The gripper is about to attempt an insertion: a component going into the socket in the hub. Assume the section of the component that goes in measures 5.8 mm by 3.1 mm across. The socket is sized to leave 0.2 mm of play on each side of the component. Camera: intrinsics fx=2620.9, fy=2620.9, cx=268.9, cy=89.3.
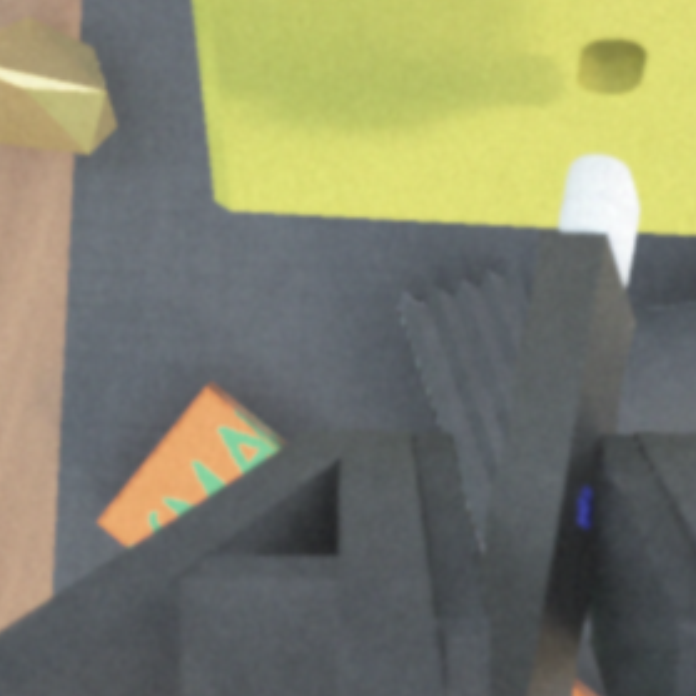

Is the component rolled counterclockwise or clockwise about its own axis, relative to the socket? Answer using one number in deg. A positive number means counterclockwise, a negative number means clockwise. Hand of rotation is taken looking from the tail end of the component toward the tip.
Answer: 15
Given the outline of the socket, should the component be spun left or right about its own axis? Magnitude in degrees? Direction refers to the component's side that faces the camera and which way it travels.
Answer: 15 degrees right
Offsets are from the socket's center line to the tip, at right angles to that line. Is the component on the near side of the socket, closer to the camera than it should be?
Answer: No
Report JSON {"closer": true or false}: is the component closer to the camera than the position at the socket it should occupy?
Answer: {"closer": false}
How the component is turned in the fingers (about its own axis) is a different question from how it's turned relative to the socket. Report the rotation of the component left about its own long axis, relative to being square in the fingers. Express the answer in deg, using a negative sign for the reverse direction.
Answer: 15
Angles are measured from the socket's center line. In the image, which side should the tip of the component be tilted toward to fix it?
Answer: Left
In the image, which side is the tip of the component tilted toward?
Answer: Right
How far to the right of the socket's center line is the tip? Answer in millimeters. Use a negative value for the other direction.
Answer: -0.2
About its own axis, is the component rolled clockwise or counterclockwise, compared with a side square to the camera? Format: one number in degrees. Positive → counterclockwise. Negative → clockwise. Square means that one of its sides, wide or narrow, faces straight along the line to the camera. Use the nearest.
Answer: 15
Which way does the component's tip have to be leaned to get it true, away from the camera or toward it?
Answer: Toward
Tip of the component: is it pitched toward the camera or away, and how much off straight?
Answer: Away, 8°
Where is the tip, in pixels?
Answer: [604, 186]
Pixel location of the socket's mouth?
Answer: [611, 67]
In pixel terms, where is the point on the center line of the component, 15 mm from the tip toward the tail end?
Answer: [559, 445]
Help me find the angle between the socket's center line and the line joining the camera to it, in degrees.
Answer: 61
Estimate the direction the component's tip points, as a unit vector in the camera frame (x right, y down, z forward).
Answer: [0.22, -0.80, 0.55]
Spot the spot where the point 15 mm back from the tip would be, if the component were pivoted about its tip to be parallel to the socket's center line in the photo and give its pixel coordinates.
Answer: [600, 465]
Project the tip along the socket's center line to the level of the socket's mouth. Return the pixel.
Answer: [606, 81]
